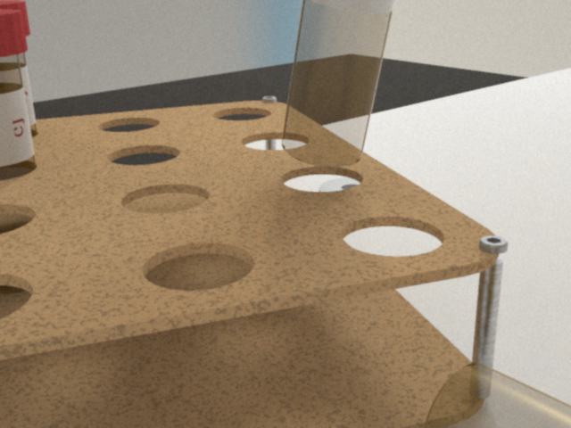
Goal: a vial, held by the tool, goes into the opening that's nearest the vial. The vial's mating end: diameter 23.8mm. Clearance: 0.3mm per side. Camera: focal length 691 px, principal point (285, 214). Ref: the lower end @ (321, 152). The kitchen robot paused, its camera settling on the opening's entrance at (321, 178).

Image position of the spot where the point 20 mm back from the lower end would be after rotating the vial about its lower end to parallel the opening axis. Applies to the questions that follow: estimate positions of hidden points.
(320, 83)
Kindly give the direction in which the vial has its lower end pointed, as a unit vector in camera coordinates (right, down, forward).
[-0.14, 0.88, 0.46]
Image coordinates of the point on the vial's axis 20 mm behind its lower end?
(333, 86)
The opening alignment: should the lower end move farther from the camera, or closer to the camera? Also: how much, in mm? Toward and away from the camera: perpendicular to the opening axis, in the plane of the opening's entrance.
1.5 mm farther
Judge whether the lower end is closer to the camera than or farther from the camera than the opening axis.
closer
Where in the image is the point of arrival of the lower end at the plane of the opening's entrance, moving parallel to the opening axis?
(321, 179)
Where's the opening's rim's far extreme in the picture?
(321, 166)
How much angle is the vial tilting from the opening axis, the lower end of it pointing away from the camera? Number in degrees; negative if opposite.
6.3
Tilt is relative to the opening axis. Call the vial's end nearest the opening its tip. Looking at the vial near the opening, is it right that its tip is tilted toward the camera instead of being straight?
No
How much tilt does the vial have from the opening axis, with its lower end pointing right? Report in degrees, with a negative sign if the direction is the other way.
-9.7
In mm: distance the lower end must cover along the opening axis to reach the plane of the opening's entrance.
8.6 mm
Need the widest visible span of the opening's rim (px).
82
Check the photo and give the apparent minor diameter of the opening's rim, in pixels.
25
